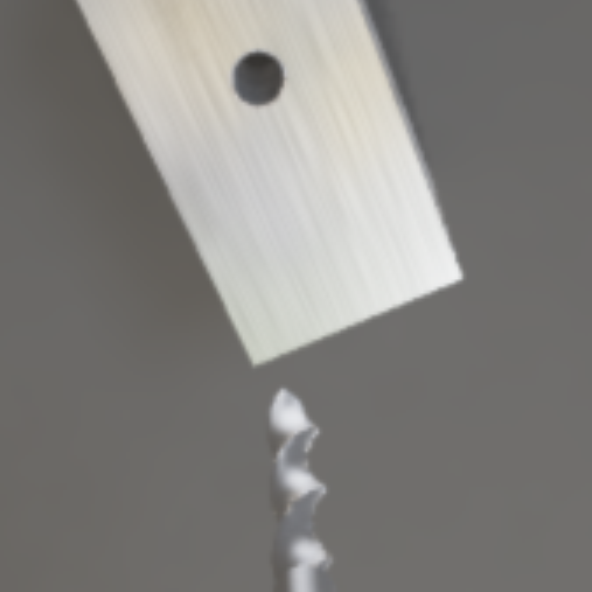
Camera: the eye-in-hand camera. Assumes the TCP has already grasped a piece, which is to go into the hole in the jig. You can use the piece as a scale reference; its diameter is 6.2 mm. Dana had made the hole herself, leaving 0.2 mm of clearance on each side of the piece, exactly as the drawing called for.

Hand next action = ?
Swing the piece's tail end 3° away from the viewer, pivoting on its leading end. Move the piece 3 mm to the left and 33 mm toward the viewer. Then push it straight in.
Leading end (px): [291, 411]
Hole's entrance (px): [258, 79]
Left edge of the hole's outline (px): [232, 81]
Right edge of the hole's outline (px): [284, 78]
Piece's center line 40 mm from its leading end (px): [303, 574]
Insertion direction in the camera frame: [0.03, -0.59, 0.80]
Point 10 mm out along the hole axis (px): [258, 102]
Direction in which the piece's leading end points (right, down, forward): [0.02, -0.56, 0.83]
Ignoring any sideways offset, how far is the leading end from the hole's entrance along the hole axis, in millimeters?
Hard to tell when looking along the axis: about 19 to 39 mm. A look from the side would settle it.
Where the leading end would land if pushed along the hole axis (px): [287, 324]
